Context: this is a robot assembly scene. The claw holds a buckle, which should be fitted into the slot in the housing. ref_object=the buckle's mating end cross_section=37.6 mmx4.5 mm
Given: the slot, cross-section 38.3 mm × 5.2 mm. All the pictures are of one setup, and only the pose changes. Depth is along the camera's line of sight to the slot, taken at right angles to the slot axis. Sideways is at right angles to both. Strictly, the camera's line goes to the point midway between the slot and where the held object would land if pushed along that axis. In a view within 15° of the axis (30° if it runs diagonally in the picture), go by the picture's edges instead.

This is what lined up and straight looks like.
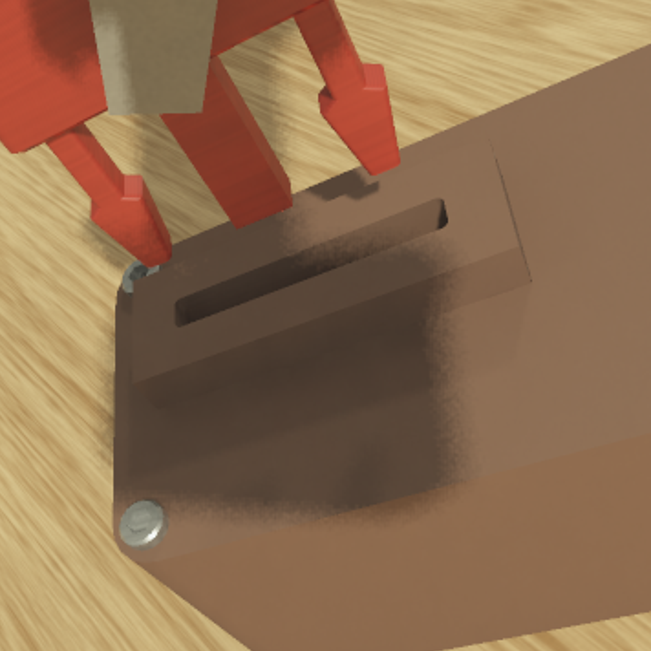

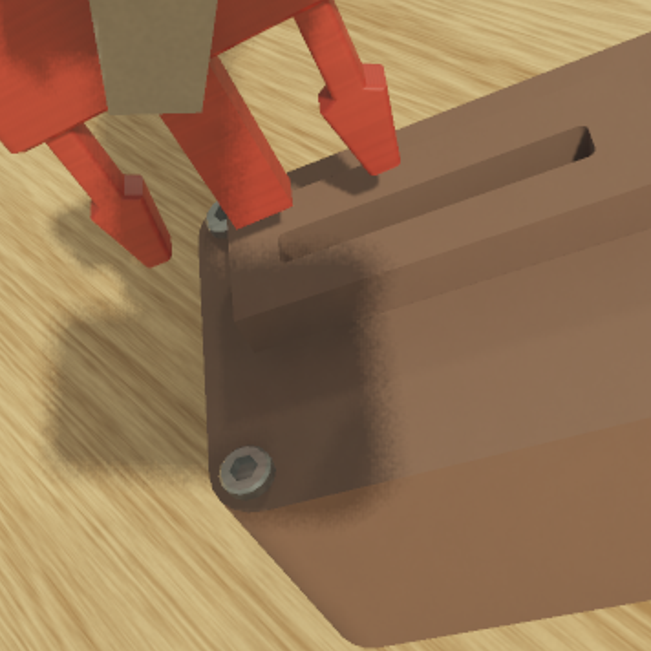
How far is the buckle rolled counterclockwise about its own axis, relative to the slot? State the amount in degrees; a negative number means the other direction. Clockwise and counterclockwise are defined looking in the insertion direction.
0
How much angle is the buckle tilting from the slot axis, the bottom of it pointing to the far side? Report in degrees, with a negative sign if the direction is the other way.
-1
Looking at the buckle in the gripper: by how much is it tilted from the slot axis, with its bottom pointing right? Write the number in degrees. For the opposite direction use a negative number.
+3
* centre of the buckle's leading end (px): (264, 207)
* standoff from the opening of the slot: 8 mm

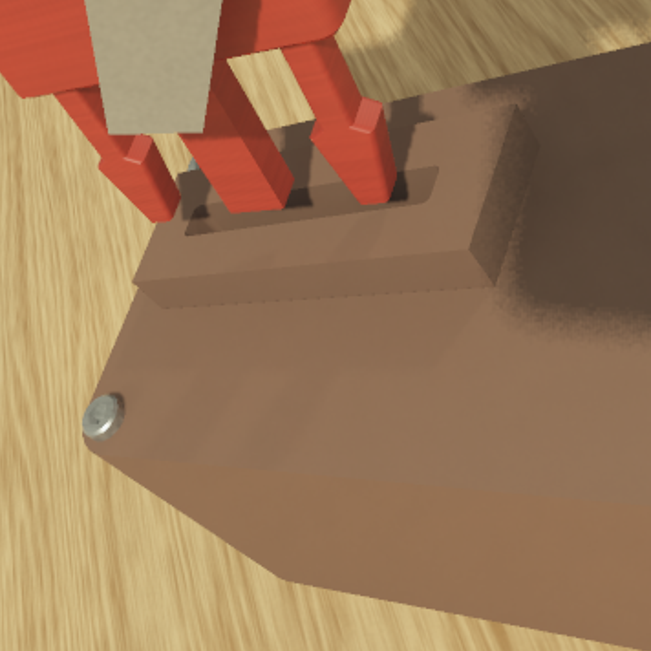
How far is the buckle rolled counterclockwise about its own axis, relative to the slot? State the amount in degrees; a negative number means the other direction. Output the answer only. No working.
+4
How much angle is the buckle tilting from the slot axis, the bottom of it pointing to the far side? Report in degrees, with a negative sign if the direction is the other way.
+5
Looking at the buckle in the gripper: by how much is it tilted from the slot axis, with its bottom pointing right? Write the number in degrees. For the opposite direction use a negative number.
-7
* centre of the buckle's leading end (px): (264, 199)
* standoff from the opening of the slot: 5 mm

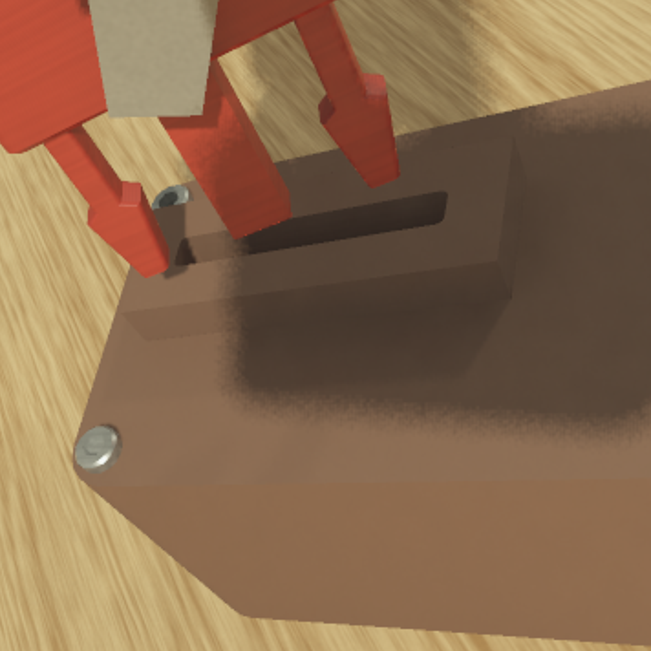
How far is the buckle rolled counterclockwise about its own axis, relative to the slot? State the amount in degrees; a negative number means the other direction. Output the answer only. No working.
+16
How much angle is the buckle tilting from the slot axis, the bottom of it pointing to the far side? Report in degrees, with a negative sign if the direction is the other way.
-2
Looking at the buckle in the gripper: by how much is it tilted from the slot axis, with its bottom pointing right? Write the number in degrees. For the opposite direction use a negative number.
-1
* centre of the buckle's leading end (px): (263, 218)
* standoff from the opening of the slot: 9 mm

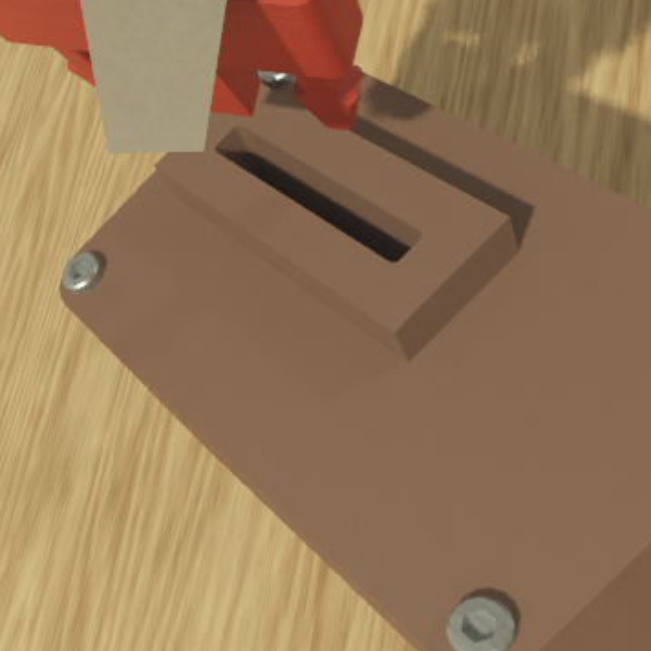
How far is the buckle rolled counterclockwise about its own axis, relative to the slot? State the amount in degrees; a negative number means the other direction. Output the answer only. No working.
+26
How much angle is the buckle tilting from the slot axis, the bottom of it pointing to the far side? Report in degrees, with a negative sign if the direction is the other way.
+27
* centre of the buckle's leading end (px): (230, 97)
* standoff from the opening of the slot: 12 mm

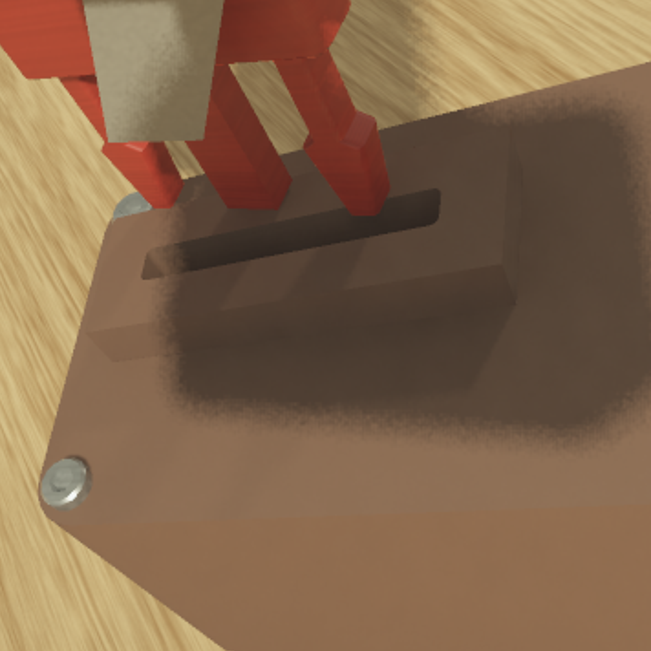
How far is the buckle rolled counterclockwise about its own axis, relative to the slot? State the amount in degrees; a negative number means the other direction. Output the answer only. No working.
-17
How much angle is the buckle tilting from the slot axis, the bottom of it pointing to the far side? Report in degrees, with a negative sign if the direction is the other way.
0
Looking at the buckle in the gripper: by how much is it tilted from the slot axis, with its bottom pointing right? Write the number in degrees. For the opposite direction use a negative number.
0
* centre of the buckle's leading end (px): (261, 197)
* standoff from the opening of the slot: 0 mm

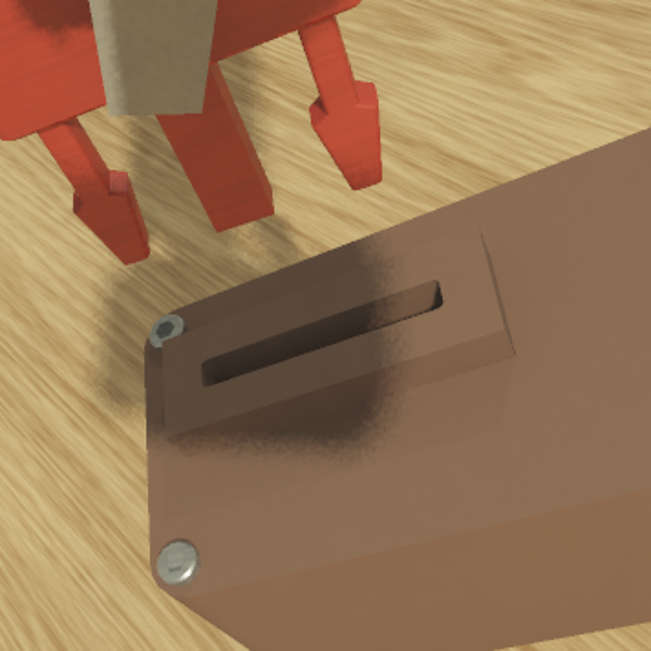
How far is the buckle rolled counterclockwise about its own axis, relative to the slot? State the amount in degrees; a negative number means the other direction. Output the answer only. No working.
0
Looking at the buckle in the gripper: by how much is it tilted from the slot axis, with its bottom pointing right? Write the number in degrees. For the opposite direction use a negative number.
-6
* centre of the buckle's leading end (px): (245, 213)
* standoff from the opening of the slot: 31 mm

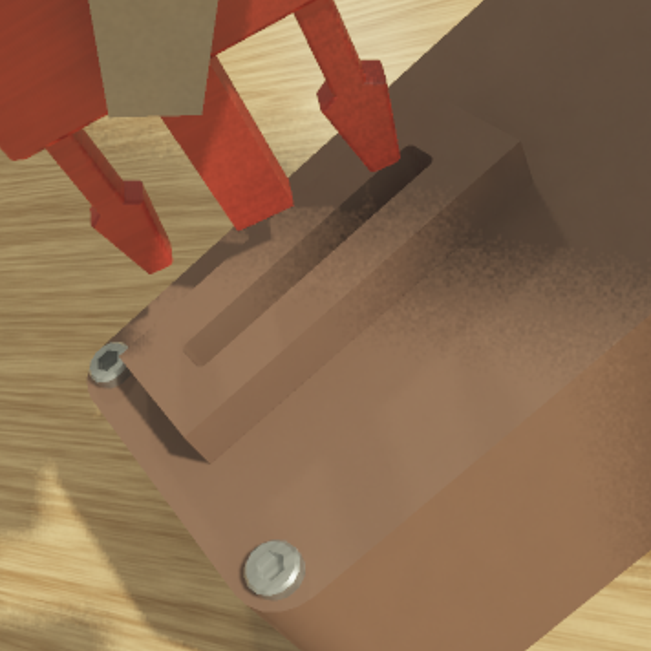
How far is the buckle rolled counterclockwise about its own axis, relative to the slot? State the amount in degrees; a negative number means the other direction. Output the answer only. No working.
-27
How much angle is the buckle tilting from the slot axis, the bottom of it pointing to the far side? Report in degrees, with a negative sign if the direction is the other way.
0
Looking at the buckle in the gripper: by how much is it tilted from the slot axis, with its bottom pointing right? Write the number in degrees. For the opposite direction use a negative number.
0
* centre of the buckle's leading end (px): (264, 208)
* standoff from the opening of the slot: 7 mm
